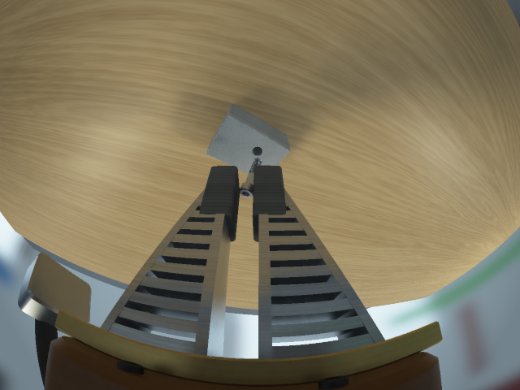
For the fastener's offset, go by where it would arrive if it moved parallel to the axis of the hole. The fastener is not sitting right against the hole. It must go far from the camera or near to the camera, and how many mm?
Far from the camera, by 1.7 mm.

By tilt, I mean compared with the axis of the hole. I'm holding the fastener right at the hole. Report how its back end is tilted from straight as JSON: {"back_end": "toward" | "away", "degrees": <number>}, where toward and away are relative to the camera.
{"back_end": "away", "degrees": 11}

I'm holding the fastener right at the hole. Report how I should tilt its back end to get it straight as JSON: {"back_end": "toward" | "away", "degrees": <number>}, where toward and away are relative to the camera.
{"back_end": "toward", "degrees": 11}

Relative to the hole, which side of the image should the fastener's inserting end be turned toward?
Left
